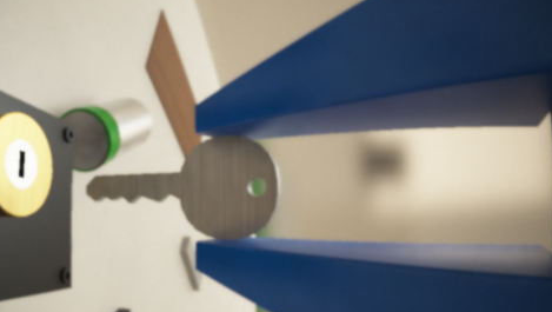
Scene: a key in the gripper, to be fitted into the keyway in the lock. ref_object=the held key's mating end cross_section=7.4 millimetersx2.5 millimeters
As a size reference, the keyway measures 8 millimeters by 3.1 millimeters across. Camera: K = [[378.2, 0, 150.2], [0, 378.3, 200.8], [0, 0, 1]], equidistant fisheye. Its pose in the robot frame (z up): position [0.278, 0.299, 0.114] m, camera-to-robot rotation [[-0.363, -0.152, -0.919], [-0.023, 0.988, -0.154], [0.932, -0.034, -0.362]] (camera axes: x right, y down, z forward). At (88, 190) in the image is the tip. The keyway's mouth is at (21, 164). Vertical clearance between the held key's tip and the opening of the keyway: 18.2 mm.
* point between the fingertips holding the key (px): (215, 187)
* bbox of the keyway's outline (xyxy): [17, 148, 26, 179]
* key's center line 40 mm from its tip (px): (237, 187)
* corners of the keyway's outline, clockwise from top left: (19, 148), (26, 151), (24, 179), (17, 177)
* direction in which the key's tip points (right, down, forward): [-0.88, 0.00, 0.47]
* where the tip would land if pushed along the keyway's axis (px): (35, 193)
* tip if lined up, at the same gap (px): (76, 158)
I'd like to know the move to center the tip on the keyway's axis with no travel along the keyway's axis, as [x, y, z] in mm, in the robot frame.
[7.1, -6.9, 0.0]
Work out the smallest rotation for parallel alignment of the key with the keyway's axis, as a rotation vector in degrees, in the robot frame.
[3, -7, 0]
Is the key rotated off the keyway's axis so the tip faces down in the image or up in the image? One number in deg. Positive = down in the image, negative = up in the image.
-1
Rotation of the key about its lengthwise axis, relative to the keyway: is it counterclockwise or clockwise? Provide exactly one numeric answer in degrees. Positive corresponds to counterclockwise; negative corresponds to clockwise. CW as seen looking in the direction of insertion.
5
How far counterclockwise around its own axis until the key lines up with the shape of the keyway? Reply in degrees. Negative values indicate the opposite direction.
-5
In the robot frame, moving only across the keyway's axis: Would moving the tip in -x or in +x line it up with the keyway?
+x
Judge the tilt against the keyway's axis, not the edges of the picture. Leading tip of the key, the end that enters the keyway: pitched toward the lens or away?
Away
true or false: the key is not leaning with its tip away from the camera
false
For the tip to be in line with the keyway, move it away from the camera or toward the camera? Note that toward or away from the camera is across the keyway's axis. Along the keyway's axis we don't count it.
toward
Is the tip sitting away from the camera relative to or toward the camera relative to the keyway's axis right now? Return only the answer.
away
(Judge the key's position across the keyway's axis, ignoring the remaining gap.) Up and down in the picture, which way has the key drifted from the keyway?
Down
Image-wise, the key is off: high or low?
Low
